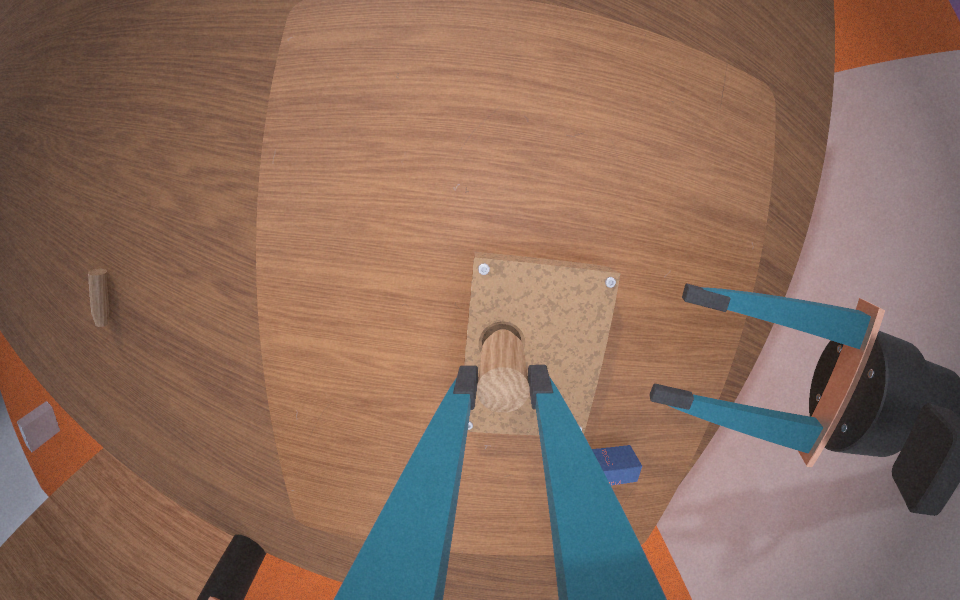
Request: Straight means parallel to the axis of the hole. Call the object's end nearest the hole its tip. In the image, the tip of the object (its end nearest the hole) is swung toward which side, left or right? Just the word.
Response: right

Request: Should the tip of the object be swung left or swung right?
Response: It should be swung left.

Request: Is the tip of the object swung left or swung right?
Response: It's swung right.

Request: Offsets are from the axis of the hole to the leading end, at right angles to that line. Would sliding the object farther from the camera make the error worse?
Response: No

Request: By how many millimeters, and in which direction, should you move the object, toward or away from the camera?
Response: 3.6 mm away from the camera

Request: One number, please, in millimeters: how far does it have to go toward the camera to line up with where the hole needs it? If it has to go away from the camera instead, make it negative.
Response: -3.6 mm
